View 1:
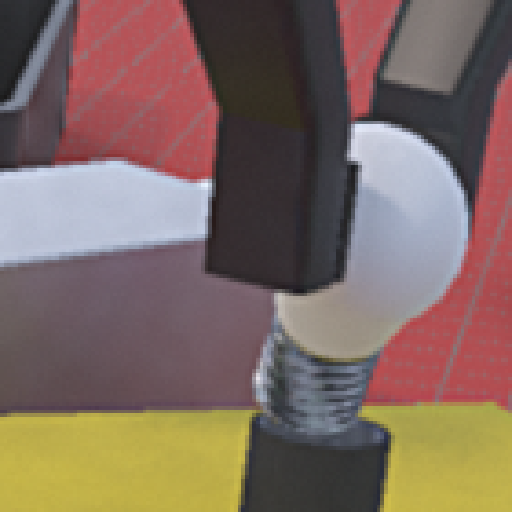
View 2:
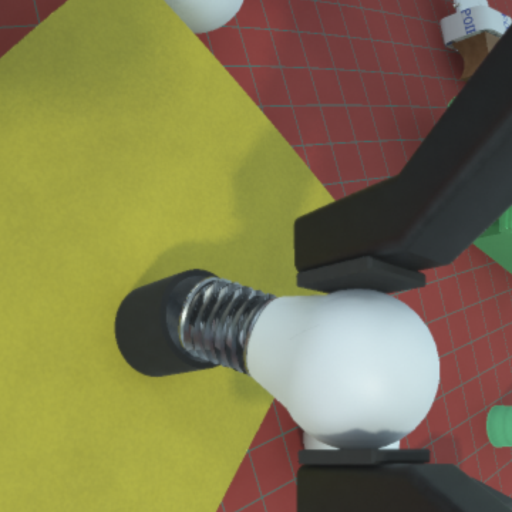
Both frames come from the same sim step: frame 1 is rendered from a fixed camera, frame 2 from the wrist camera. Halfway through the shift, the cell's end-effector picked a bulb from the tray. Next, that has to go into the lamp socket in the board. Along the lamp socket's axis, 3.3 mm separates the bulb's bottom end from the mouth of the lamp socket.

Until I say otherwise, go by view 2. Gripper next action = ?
Swing the bulb's back end 27 degrees toward the top of the picture and 13 degrees to the near side, pivoting on its leading end. Shift the bulb 1 mm toward the bottom of the picture and 2 mm to the far side. Then push it straight in.
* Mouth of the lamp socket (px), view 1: [321, 427]
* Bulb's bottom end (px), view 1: [306, 397]
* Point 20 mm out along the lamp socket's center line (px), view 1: [342, 270]
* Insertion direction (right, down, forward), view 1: [-0.14, 0.98, 0.13]
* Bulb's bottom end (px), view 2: [202, 314]
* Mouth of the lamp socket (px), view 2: [202, 318]
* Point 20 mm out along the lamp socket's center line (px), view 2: [281, 299]
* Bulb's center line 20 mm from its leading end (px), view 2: [304, 350]
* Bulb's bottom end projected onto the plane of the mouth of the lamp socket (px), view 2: [190, 317]
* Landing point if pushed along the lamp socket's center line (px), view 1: [303, 423]

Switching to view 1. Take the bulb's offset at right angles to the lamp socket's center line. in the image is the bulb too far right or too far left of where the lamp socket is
too far left

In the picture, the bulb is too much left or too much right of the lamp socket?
Too much left
